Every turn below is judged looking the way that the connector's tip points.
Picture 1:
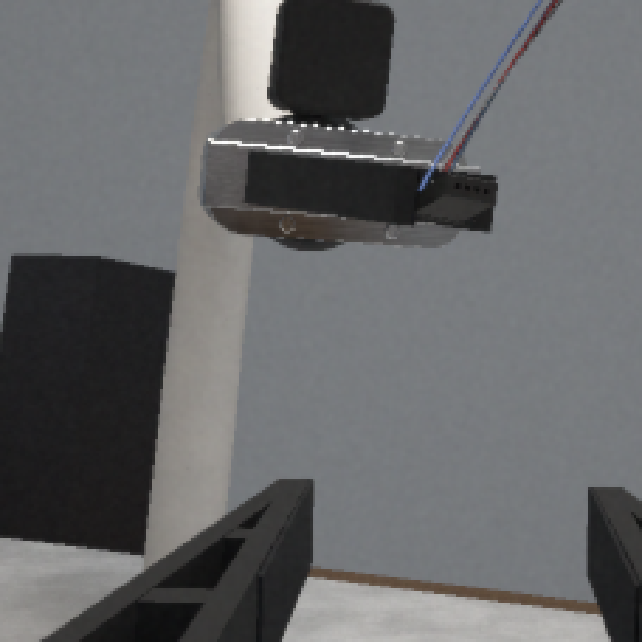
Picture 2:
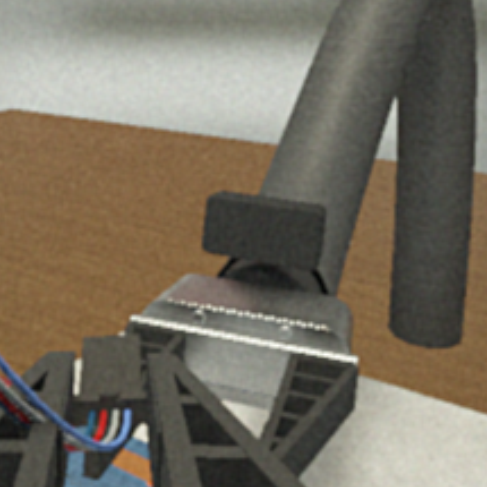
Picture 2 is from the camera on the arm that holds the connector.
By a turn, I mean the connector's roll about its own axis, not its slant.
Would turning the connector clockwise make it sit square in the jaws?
Yes
